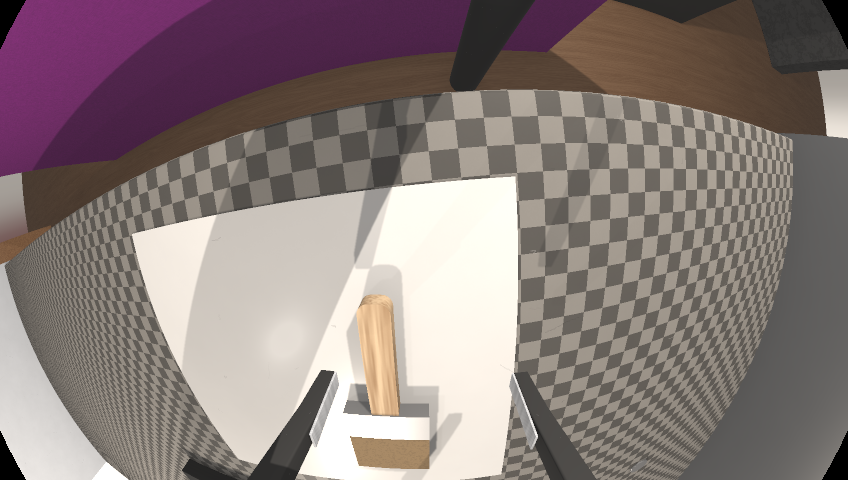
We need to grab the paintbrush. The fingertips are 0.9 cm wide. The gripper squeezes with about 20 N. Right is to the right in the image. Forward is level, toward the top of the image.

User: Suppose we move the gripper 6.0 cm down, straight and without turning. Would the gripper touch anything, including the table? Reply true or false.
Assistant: true

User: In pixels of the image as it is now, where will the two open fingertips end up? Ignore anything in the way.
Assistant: [361, 319] and [488, 321]
